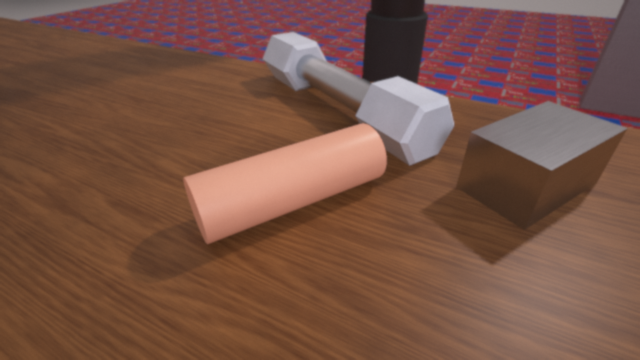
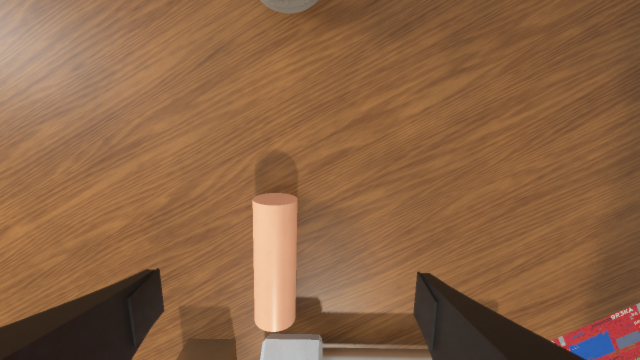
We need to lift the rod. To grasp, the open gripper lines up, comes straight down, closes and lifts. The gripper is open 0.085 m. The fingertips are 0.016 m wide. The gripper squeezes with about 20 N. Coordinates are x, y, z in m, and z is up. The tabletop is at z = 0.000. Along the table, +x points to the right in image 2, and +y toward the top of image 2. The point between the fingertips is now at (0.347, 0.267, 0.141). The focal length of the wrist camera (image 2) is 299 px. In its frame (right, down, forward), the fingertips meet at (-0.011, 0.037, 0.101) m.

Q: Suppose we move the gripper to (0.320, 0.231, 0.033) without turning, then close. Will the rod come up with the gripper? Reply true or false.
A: false
